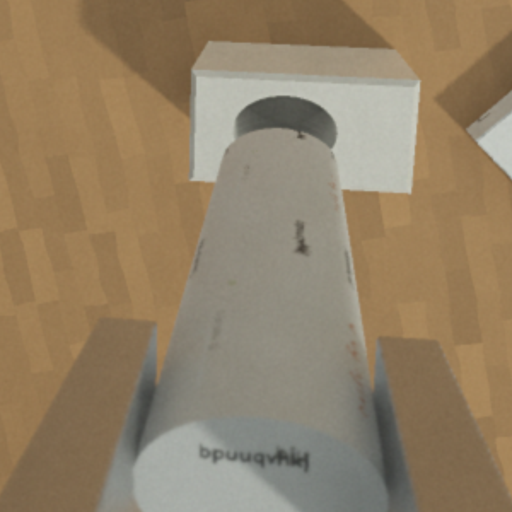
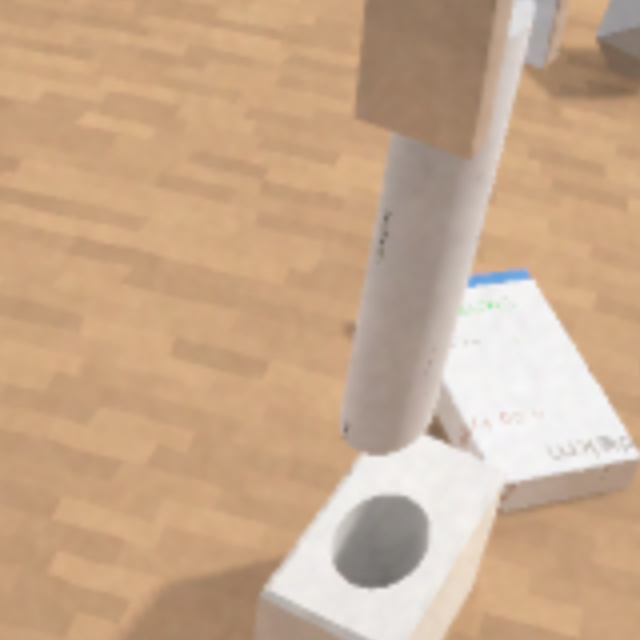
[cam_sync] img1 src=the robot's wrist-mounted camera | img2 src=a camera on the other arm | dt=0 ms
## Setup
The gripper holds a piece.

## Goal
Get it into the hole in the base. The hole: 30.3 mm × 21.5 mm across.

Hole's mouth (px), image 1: (284, 131)
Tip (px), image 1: (279, 165)
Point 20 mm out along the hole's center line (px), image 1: (284, 153)
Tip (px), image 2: (387, 410)
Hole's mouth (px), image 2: (381, 540)
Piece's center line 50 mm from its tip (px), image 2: (428, 225)
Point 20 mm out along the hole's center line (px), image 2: (393, 483)
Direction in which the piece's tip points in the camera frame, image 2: [-0.08, 0.63, 0.77]
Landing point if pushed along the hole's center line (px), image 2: (362, 536)
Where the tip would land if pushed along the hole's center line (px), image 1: (280, 117)
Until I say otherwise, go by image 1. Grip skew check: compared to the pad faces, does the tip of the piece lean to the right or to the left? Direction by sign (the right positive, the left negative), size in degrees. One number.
1
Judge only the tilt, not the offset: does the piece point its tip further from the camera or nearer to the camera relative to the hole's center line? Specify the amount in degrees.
Nearer, 1°
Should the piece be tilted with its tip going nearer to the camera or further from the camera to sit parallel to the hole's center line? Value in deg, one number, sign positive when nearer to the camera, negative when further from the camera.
-1
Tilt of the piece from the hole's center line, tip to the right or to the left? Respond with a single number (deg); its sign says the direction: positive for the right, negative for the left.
1
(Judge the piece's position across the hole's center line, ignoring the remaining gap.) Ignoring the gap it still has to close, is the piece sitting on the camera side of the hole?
Yes
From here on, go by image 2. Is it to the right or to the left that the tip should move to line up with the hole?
Right
